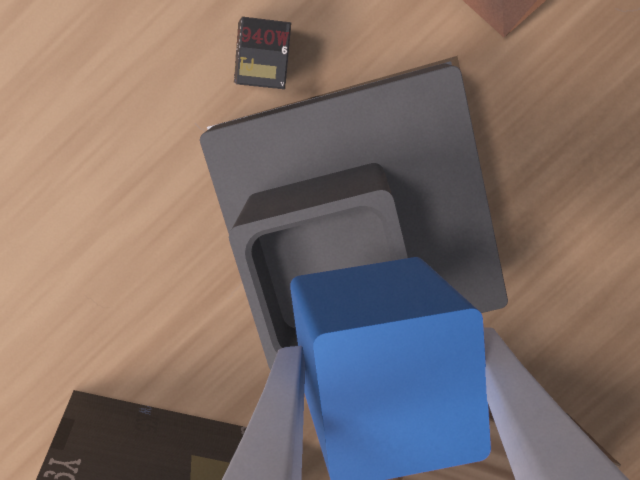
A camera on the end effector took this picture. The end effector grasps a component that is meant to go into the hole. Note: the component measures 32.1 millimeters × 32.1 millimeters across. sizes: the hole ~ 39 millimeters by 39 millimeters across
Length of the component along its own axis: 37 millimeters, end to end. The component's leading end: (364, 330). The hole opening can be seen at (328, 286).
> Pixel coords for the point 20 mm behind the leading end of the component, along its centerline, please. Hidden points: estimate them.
(384, 364)
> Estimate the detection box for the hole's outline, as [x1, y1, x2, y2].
[245, 207, 409, 360]
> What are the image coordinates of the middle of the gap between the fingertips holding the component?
(385, 347)
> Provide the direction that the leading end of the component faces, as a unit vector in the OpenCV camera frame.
[-0.15, -0.24, 0.96]
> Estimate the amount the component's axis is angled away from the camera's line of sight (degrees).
25°
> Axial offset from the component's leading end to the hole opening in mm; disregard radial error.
38.5 mm
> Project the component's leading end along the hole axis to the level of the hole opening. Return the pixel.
(359, 276)
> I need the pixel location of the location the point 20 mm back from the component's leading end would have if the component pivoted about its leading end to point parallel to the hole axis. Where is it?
(367, 368)
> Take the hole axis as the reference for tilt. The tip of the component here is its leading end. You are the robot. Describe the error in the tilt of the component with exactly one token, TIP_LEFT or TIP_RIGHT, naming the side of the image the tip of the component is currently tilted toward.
TIP_LEFT
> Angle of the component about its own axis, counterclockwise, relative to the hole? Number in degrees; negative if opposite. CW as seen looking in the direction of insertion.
-8
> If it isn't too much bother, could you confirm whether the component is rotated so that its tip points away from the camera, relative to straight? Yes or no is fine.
Yes
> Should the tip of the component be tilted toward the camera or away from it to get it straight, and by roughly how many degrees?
Toward the camera, 2°
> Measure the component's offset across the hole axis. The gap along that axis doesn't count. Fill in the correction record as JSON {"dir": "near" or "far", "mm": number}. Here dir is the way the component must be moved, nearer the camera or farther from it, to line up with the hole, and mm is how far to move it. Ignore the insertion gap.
{"dir": "far", "mm": 2.8}
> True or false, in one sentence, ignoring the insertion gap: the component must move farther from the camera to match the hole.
True, it must move farther from the camera.
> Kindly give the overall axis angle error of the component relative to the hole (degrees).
11°
